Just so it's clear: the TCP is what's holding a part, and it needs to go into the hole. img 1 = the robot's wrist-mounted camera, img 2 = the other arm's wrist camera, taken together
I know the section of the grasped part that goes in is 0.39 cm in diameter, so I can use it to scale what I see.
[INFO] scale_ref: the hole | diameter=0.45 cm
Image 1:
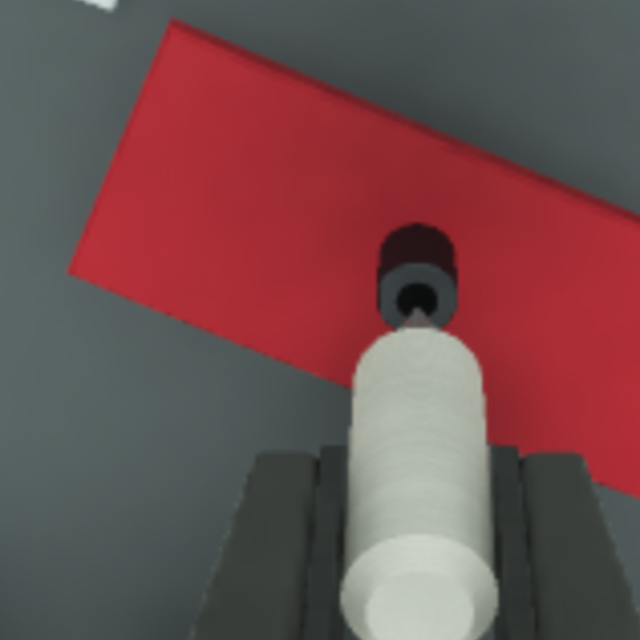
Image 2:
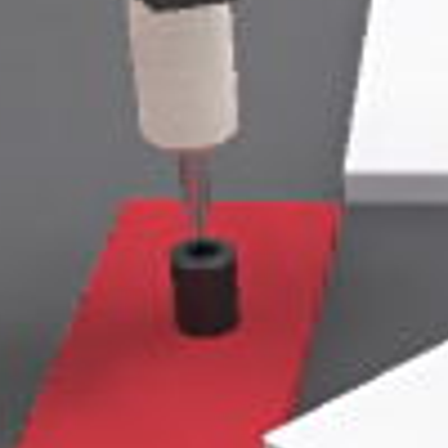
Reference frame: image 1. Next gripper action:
It's lined up and straight, so slide it straight in.
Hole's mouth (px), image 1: [417, 301]
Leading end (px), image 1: [417, 310]
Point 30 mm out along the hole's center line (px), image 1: [416, 446]
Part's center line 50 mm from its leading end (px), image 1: [419, 589]
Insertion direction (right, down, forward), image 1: [0.01, -0.28, 0.96]
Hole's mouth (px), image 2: [202, 250]
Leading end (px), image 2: [199, 238]
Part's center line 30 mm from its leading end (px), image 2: [180, 24]
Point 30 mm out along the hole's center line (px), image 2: [182, 37]
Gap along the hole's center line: 1.8 mm
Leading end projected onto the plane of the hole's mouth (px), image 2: [201, 251]
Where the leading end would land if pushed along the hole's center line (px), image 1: [417, 302]
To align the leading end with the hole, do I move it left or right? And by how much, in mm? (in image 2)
Right, 0.1 mm
